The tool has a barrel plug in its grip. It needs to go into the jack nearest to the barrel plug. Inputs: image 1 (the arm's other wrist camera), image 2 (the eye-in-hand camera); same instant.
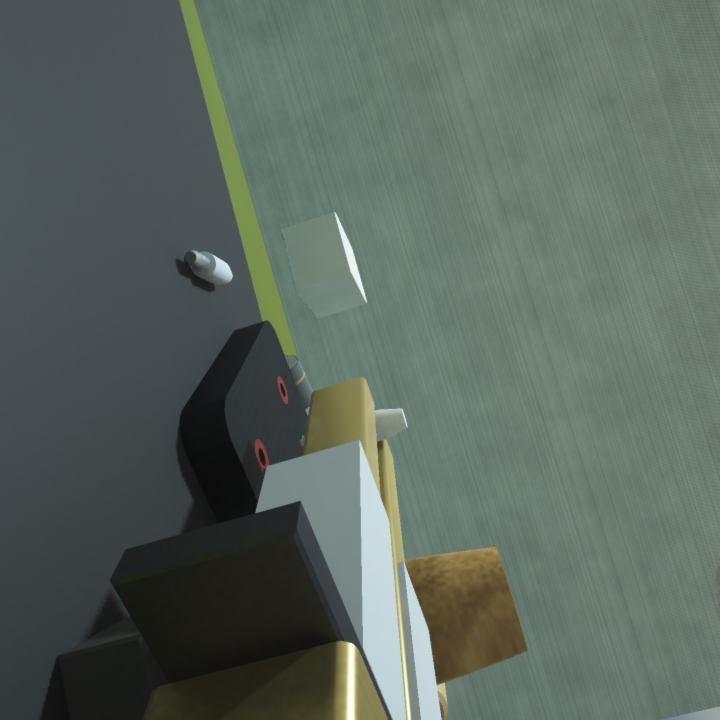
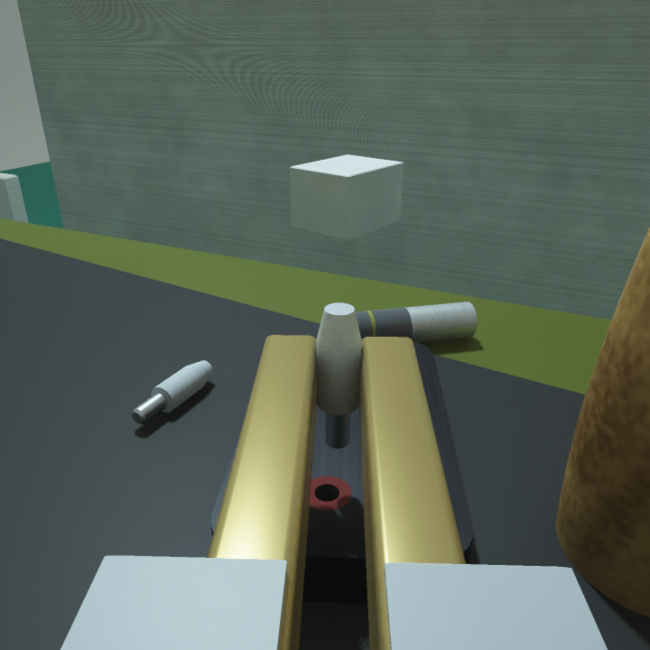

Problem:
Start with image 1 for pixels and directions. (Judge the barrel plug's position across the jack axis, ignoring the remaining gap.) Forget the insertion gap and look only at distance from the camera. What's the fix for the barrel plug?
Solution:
Move it toward the camera.
